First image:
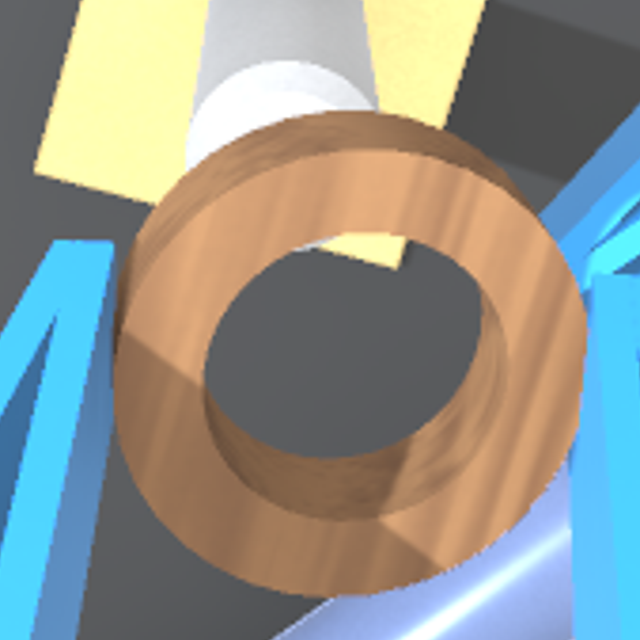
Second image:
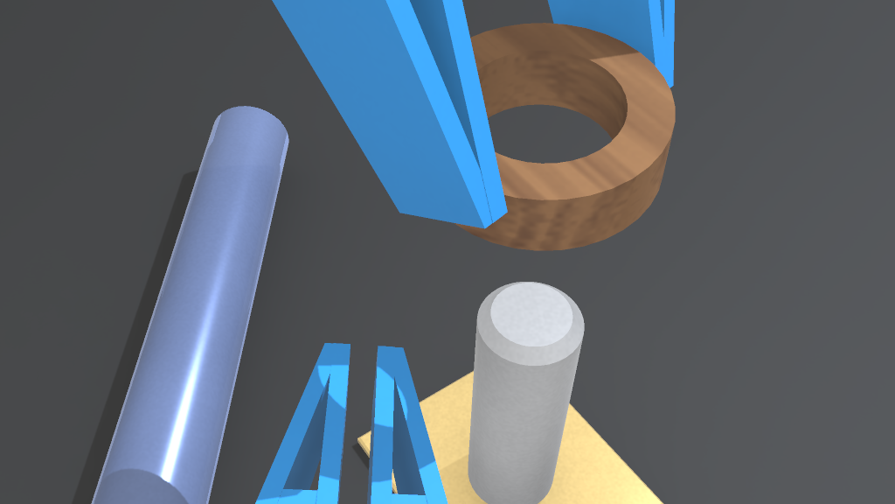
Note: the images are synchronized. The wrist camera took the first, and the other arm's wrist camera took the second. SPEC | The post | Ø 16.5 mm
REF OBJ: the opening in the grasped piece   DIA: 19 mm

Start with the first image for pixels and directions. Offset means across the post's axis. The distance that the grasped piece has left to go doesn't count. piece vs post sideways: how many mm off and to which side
3.5 mm, right
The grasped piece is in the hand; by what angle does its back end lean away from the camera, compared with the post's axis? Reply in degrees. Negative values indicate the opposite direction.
0
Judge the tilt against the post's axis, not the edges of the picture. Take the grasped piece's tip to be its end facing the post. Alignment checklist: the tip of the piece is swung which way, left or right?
left
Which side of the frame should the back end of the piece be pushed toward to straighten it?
Left
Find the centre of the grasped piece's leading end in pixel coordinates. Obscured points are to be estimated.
(340, 325)
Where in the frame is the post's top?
(286, 165)
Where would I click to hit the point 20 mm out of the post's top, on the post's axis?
(286, 253)
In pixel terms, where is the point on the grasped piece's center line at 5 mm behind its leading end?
(350, 355)
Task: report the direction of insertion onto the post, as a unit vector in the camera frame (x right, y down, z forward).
[-0.13, -0.26, 0.96]
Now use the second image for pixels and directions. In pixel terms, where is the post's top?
(531, 313)
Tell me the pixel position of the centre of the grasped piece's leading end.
(539, 157)
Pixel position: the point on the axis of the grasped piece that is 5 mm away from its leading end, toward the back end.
(541, 127)
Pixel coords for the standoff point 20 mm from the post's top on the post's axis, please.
(544, 220)
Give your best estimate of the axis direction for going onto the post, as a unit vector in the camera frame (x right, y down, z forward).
[-0.01, 0.68, 0.73]
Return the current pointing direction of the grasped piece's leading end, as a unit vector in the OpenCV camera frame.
[0.04, 0.62, 0.78]
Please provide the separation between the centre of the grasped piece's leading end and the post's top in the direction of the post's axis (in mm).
33.6
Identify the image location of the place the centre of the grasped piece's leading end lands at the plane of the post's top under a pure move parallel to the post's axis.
(519, 328)
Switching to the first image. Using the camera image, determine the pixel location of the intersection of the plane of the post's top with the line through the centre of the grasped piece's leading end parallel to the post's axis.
(329, 162)
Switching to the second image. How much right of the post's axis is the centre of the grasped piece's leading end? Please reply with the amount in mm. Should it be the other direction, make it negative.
-1.5
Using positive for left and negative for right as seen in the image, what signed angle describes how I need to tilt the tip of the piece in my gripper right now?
2°
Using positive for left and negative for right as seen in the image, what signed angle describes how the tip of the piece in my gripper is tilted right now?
-2°
